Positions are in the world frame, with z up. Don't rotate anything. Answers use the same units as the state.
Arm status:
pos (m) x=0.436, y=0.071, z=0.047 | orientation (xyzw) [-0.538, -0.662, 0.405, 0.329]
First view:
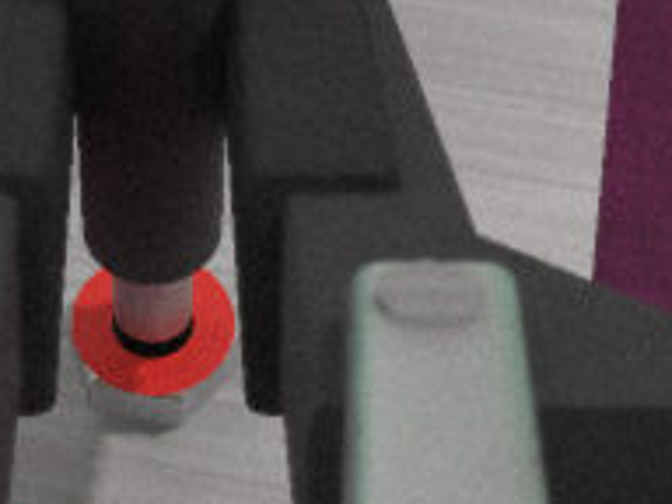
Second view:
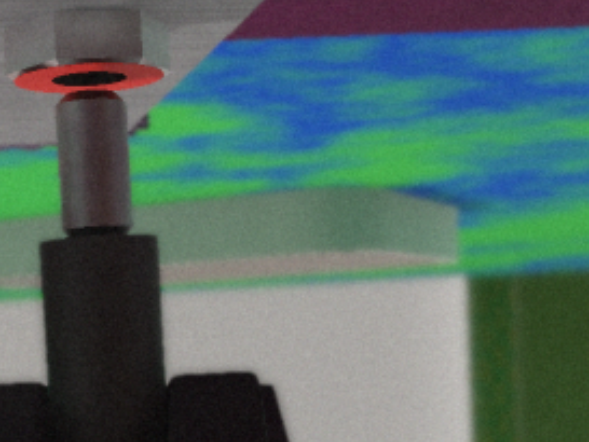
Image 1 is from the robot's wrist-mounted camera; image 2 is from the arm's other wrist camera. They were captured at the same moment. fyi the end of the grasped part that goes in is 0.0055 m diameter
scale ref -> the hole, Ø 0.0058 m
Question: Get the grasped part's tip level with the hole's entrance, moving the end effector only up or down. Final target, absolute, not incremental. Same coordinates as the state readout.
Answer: x=0.436, y=0.071, z=0.046
